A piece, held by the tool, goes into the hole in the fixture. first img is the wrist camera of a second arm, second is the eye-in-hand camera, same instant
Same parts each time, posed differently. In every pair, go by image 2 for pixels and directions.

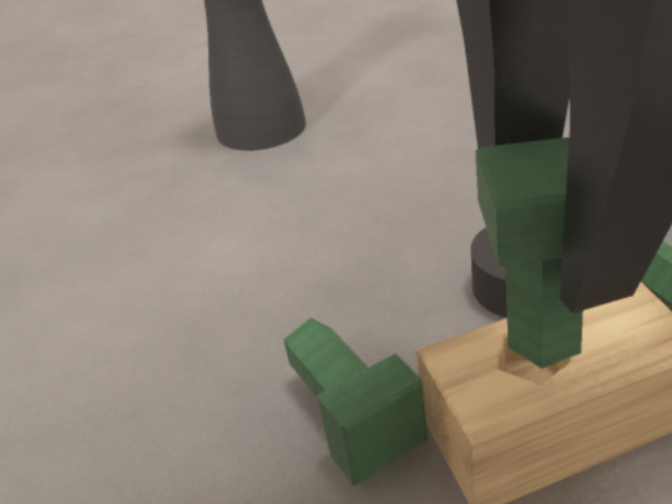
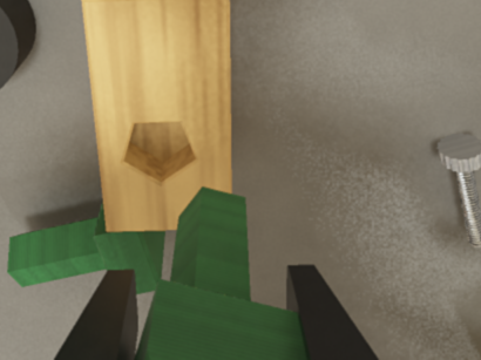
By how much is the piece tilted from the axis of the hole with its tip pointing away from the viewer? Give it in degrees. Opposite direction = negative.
0.0

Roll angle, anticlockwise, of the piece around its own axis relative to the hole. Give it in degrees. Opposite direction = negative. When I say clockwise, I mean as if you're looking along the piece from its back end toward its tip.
-16.3

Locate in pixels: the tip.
(215, 216)

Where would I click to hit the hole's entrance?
(158, 151)

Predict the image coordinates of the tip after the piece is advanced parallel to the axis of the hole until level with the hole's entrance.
(213, 166)

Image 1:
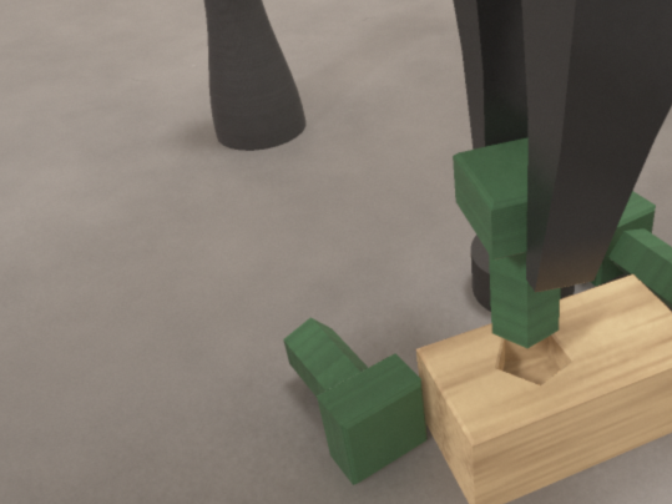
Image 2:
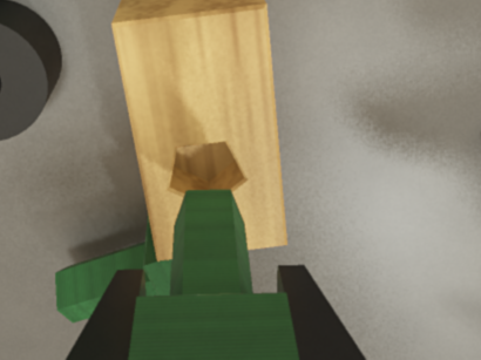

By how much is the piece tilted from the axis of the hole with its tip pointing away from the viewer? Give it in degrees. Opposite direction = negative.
-0.3

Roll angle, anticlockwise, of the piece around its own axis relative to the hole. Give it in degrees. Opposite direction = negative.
-5.5

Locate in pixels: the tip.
(209, 214)

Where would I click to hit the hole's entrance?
(205, 173)

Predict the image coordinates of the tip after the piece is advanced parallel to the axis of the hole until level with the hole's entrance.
(207, 182)

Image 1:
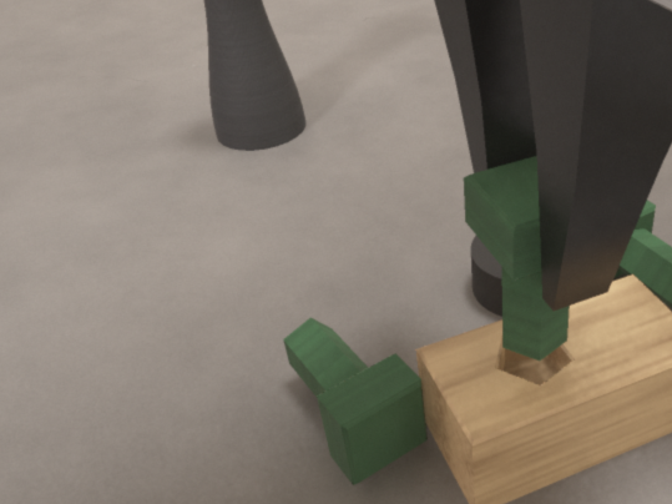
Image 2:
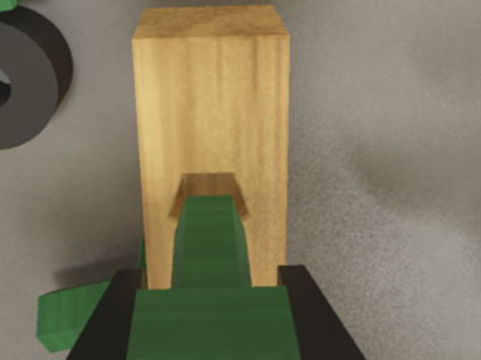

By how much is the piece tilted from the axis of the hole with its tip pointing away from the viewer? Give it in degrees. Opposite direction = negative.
0.0

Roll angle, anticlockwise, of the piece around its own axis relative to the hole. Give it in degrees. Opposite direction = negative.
0.0

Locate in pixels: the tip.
(209, 221)

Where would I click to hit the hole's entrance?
(209, 204)

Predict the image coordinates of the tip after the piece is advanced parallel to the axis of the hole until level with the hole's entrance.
(209, 204)

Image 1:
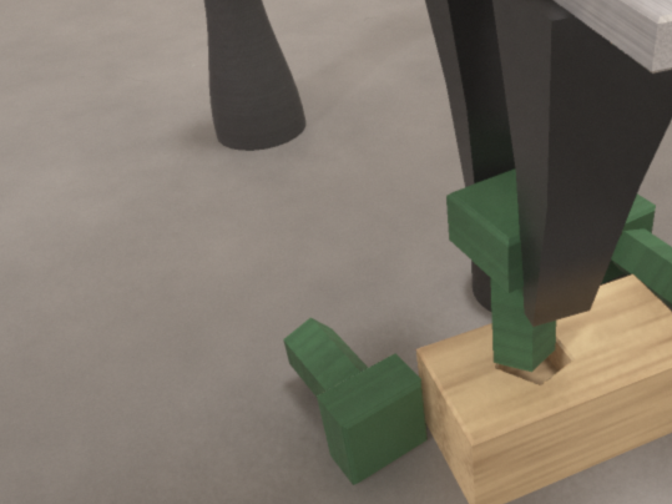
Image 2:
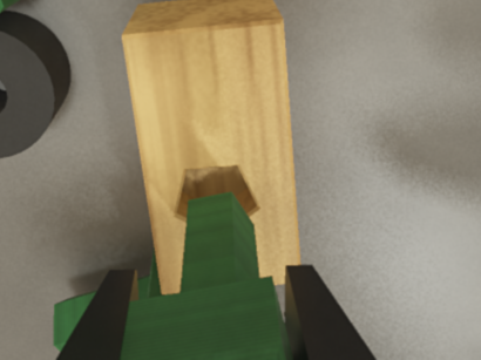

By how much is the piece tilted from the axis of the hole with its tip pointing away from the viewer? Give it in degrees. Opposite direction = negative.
0.0

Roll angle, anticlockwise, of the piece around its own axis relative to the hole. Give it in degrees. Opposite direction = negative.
7.7

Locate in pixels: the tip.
(216, 221)

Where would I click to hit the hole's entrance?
(215, 199)

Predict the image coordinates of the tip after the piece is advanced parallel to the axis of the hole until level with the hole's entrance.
(216, 212)
